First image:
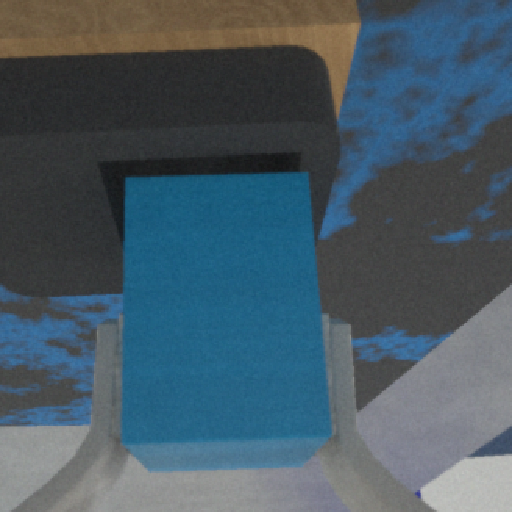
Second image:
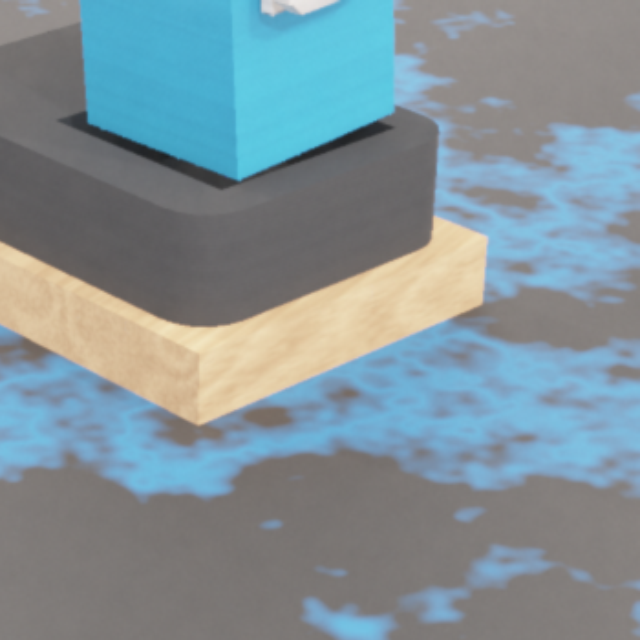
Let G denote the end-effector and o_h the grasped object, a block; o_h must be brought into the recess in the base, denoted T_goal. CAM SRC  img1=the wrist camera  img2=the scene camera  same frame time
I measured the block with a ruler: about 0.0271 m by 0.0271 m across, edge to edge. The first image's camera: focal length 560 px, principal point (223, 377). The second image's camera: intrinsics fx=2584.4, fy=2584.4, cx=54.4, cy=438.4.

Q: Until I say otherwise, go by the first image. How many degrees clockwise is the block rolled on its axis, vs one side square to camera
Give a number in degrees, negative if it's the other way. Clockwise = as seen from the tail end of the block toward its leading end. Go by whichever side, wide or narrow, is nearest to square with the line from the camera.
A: 1
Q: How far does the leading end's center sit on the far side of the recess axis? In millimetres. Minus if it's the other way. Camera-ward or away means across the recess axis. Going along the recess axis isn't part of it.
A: 0
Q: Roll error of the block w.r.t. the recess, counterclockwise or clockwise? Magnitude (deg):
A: 0°
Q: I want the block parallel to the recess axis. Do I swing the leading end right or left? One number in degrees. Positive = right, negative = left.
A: -1
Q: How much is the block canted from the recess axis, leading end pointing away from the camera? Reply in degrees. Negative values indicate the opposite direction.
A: -4
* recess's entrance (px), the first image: (203, 220)
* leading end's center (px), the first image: (217, 224)
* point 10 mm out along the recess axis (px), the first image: (206, 270)
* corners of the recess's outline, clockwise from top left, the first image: (96, 161), (302, 151), (282, 263), (129, 271)
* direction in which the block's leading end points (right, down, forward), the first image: [-0.04, -0.95, 0.29]
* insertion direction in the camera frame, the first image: [-0.06, -0.93, 0.35]
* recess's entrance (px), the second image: (224, 124)
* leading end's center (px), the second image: (240, 119)
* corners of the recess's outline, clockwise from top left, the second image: (55, 120), (228, 64), (396, 127), (221, 190)
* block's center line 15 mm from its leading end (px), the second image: (236, 6)
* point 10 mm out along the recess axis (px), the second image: (226, 48)
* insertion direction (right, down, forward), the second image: [0.01, 0.88, 0.48]
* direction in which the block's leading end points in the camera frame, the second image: [0.07, 0.87, 0.49]
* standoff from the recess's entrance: 1 mm
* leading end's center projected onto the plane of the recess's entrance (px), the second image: (239, 128)
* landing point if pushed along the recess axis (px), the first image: (217, 218)
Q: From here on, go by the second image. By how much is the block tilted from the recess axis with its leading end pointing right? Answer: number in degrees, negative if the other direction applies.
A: 3
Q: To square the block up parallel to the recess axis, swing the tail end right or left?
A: right
